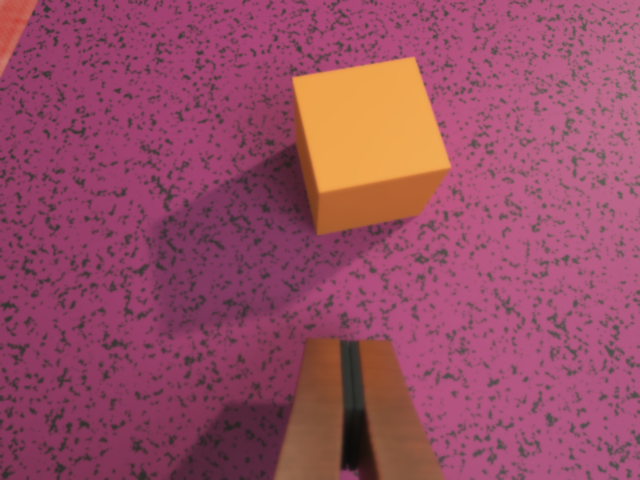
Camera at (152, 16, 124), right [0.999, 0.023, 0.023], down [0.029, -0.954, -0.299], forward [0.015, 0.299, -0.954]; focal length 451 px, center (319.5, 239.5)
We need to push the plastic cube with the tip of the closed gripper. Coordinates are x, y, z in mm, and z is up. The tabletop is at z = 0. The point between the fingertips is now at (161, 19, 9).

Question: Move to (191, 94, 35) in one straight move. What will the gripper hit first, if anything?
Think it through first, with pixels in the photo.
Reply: Path of the gripper's tip: (346, 370) to (481, 46)
Height above the table: 9 mm to 35 mm
After 39 mm, a finger hits the plastic cube at (371, 186).
Answer: The plastic cube
